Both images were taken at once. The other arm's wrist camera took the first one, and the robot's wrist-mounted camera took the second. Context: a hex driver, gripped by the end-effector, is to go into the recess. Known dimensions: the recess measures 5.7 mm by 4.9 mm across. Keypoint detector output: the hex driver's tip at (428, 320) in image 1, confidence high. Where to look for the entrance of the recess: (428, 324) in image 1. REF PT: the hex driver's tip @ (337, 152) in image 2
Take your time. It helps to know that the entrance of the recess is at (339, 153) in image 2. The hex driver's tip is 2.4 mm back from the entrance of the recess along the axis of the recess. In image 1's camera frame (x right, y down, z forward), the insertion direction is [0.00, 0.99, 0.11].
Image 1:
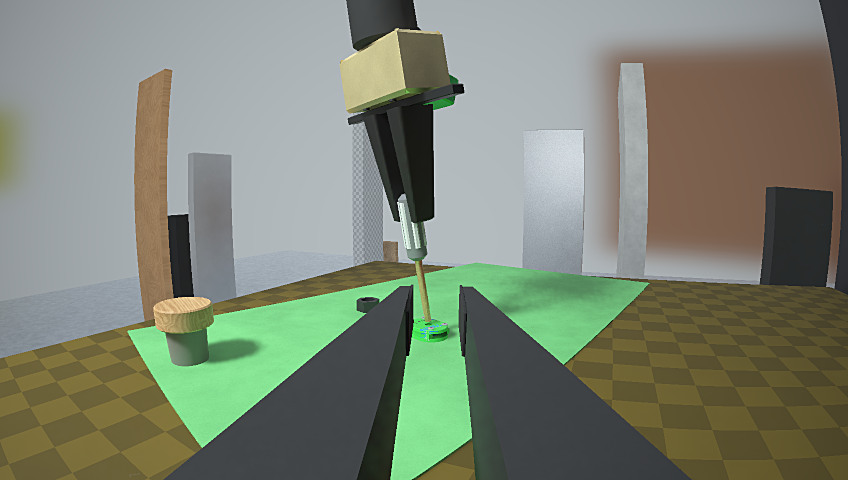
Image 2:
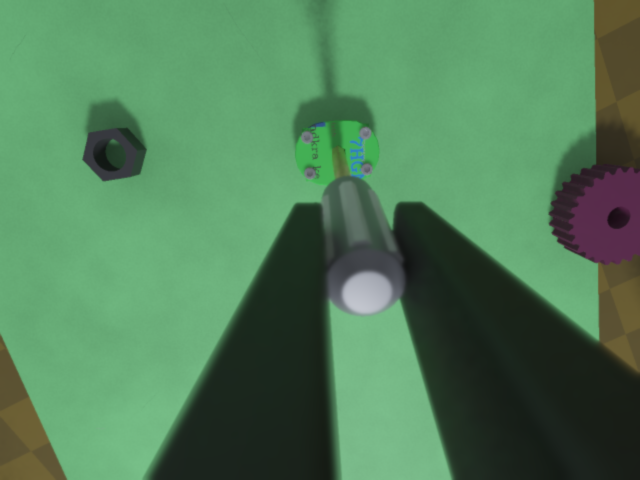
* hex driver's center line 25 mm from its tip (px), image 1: (423, 290)
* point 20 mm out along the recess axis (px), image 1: (428, 299)
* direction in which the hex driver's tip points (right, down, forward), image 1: [0.15, 0.96, 0.22]
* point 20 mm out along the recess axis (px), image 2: (342, 156)
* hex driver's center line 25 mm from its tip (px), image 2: (341, 171)
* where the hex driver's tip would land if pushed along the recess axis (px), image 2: (337, 151)
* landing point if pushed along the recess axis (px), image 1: (428, 323)

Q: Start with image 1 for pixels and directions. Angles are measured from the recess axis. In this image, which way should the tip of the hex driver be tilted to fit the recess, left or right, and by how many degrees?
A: Left, 8.6 degrees

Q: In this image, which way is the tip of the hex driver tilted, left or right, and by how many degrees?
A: Right, 8.6 degrees

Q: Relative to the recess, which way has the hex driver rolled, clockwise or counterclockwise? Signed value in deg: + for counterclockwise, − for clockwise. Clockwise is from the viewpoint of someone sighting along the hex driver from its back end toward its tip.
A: -3.7

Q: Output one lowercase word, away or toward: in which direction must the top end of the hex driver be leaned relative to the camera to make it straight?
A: away

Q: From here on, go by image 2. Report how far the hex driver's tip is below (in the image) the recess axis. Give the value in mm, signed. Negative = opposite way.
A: 0
